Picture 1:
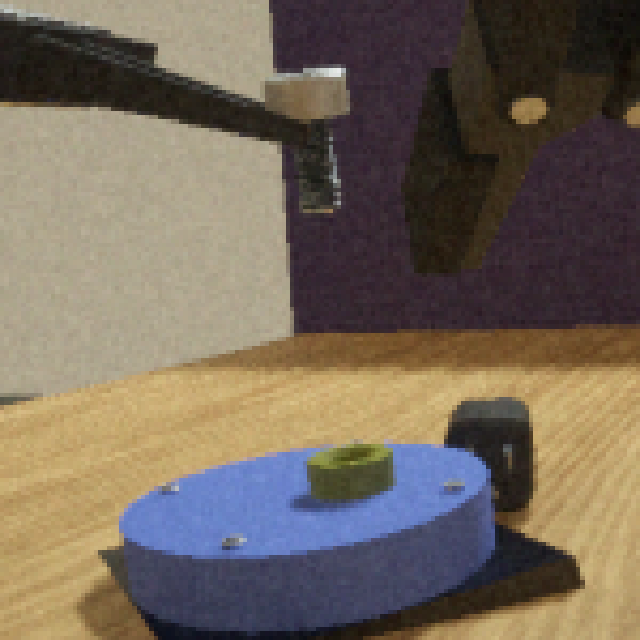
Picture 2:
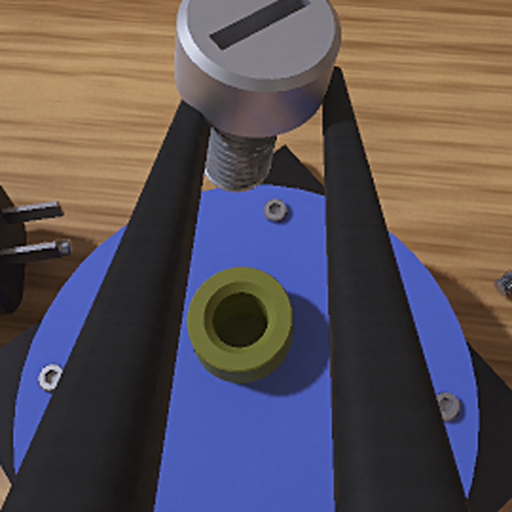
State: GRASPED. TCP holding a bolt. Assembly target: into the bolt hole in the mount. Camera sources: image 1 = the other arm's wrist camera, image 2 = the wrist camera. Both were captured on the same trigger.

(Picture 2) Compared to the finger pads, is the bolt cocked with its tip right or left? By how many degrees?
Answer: left, 8.9 degrees
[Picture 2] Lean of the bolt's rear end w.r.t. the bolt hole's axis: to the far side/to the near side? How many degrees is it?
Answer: far side, 2.0 degrees
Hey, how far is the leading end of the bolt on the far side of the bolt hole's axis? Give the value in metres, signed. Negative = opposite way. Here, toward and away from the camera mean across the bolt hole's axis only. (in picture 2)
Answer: 0.0028
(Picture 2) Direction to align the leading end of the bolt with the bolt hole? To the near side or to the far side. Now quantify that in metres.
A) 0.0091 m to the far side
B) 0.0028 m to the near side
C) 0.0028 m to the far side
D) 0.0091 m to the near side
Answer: B
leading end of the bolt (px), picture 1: [321, 208]
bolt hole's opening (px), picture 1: [348, 454]
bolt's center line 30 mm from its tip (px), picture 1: [306, 101]
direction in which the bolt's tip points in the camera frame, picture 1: [0.16, 0.96, 0.21]
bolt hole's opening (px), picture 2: [240, 316]
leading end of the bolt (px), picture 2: [235, 163]
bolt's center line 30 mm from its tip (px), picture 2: [255, 54]
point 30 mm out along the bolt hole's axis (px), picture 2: [231, 270]
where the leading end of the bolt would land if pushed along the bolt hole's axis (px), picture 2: [255, 302]
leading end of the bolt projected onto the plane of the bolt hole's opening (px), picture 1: [357, 457]
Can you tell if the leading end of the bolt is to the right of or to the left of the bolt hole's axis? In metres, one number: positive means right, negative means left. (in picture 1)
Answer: 0.0023
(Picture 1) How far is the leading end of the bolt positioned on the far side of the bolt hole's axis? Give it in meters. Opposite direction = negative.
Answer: -0.0043
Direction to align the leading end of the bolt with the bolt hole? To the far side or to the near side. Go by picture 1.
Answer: far side
